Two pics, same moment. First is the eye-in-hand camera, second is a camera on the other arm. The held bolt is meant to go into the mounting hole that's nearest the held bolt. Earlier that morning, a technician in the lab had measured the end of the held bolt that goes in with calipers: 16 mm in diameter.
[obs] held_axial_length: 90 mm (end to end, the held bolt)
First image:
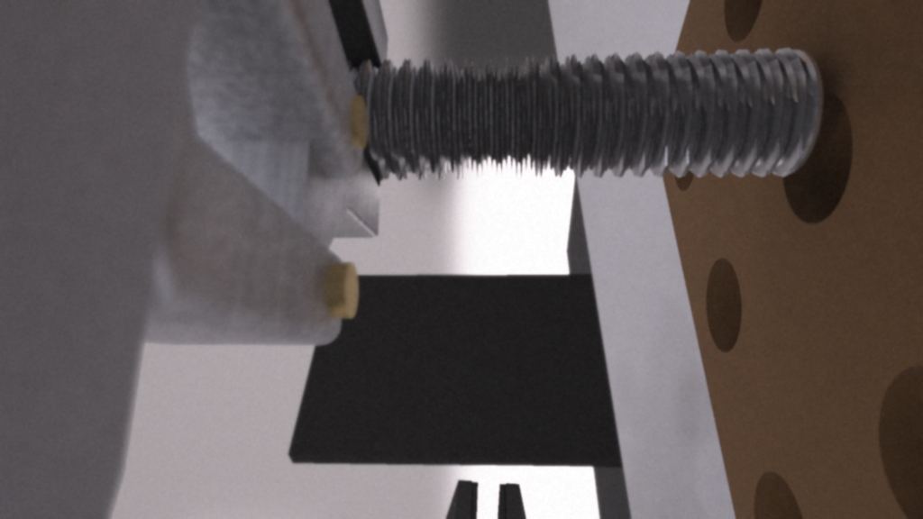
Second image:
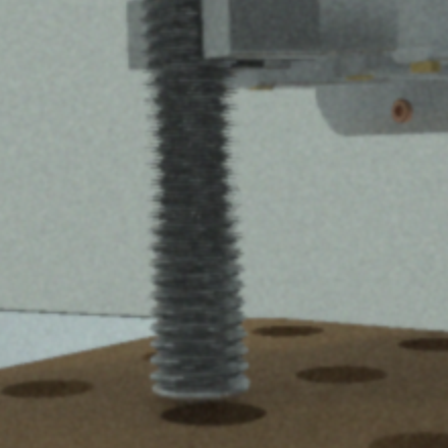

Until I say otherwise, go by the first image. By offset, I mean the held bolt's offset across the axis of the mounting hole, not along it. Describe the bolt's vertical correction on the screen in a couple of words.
Move it down
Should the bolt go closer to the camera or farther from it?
Closer
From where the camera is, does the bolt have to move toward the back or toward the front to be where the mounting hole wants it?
front
